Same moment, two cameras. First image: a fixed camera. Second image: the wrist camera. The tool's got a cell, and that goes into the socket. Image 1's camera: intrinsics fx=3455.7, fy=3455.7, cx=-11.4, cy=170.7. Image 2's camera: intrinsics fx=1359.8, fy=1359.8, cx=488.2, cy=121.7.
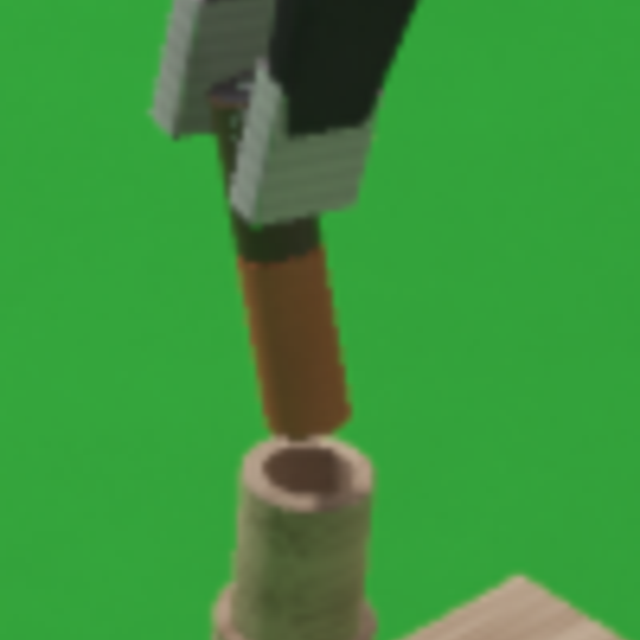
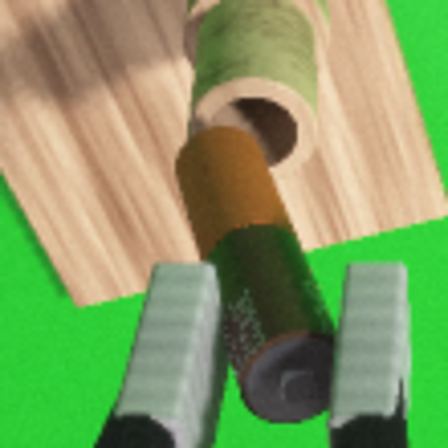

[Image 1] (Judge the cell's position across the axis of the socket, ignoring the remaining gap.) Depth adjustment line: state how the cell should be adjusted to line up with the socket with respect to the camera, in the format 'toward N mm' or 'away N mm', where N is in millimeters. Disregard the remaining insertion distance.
away 4.7 mm

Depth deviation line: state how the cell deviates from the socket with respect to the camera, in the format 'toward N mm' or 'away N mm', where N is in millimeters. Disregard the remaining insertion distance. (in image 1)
toward 4.7 mm

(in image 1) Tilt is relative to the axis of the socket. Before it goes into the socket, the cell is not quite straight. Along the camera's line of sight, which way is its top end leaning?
Away from the camera

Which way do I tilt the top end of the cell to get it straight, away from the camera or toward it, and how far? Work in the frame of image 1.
Toward the camera, 6 degrees

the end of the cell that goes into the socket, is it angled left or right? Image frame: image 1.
right
